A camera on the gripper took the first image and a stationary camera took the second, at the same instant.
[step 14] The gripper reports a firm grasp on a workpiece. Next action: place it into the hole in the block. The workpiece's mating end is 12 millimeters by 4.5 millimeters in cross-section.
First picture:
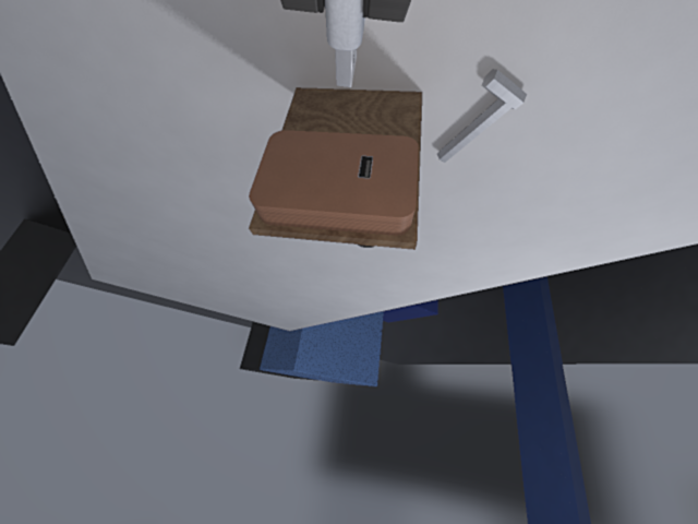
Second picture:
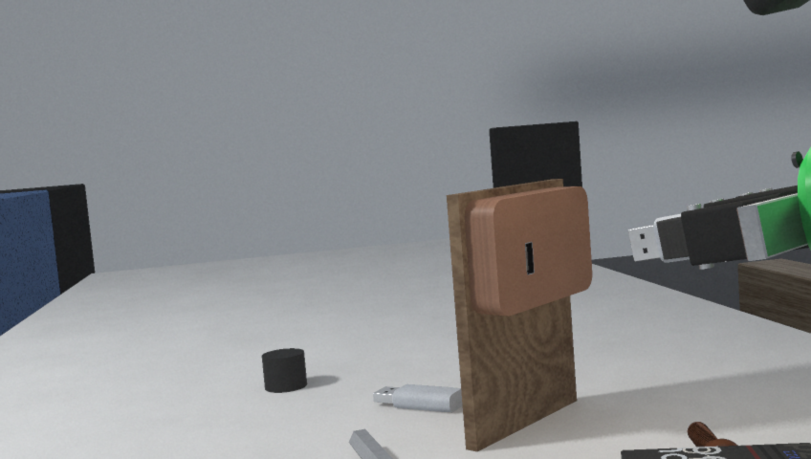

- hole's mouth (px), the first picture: (365, 166)
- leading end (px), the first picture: (346, 71)
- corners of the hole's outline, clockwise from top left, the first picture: (361, 156), (372, 156), (369, 178), (358, 177)
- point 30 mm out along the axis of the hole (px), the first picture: (365, 102)
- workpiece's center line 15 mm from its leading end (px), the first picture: (347, 15)
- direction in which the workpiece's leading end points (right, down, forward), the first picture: [-0.02, 0.27, 0.96]
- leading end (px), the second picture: (634, 244)
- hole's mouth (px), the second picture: (529, 258)
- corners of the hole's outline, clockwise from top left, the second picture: (525, 243), (531, 242), (534, 272), (527, 274)
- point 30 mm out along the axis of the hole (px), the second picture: (596, 260)
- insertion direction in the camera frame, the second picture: [-0.75, 0.00, 0.66]
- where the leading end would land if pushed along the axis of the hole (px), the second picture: (535, 243)
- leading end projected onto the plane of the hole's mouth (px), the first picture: (352, 175)
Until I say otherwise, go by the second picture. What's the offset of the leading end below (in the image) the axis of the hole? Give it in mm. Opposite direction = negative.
-6.0
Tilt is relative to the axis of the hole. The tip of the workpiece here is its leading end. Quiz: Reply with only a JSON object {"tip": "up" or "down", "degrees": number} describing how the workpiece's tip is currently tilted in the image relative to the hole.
{"tip": "down", "degrees": 8}
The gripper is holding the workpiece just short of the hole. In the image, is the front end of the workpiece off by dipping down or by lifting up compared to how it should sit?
down
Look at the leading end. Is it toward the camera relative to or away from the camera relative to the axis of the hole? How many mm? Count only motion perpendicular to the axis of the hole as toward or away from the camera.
away, 4.2 mm
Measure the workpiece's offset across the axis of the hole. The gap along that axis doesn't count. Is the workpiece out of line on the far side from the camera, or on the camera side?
On the far side from the camera, 4.2 mm.
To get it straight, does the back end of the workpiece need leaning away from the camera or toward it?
Away from the camera
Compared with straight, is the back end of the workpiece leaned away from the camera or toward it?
Toward the camera
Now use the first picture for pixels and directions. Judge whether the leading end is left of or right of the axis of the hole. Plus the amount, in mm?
left, 5.8 mm
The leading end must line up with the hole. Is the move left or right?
right
